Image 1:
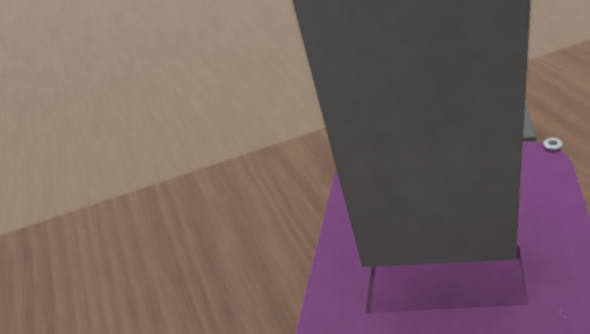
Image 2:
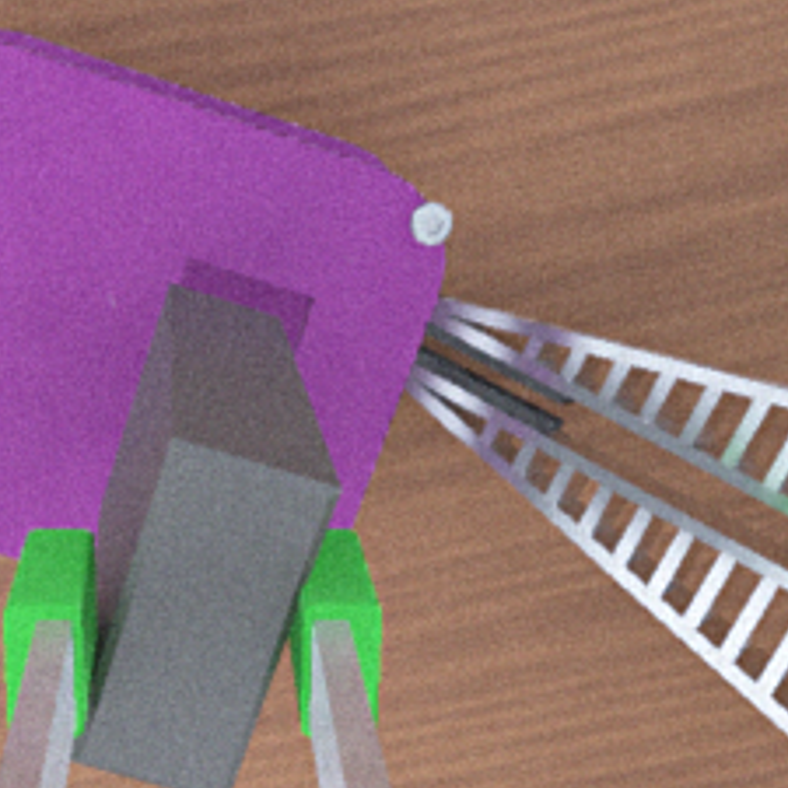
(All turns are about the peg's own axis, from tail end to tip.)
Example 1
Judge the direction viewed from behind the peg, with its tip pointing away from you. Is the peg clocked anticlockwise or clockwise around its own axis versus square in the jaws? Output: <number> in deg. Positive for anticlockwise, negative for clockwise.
-18
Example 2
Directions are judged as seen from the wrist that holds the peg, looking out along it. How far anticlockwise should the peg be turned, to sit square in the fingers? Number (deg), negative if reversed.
18
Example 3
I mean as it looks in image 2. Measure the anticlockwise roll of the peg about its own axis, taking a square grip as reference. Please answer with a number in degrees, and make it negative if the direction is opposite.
-18
